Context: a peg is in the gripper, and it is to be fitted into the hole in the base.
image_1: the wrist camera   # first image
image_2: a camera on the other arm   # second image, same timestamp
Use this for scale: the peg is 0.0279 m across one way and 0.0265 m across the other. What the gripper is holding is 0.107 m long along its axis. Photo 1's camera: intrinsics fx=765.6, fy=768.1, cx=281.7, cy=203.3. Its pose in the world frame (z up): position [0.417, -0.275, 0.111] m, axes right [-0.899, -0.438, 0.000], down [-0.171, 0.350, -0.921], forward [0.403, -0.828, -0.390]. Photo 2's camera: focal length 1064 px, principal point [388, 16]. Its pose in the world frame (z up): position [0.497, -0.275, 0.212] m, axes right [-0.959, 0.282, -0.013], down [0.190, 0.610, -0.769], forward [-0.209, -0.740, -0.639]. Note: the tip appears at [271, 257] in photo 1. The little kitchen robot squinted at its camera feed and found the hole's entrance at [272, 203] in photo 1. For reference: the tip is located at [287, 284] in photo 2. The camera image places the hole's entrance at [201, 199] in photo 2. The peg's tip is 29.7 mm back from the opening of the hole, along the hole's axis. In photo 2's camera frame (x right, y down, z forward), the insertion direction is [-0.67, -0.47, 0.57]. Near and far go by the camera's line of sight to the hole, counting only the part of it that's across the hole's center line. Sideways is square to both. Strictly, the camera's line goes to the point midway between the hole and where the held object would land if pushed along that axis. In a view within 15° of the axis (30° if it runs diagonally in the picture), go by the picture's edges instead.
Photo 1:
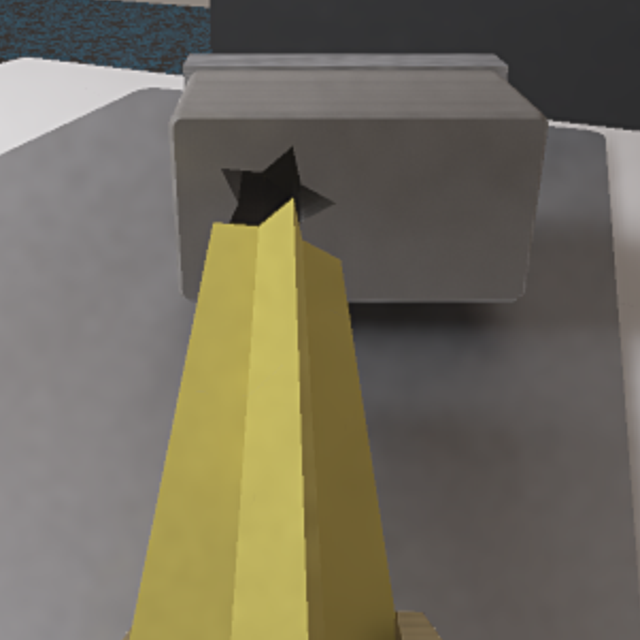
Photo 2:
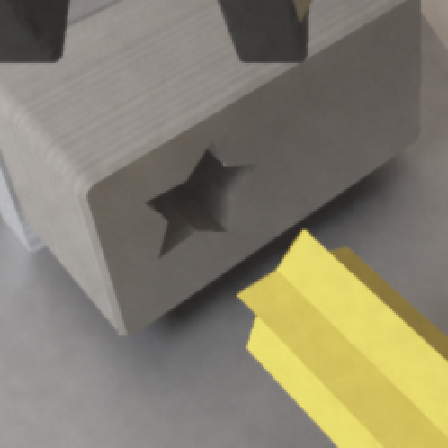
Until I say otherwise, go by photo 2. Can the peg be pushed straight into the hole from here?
Yes. It's lined up and straight, so guide it straight in.
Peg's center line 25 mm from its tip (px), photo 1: [269, 320]
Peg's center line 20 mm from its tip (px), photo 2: [354, 349]
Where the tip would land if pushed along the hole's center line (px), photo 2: [201, 199]
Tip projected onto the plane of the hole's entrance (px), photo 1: [272, 203]
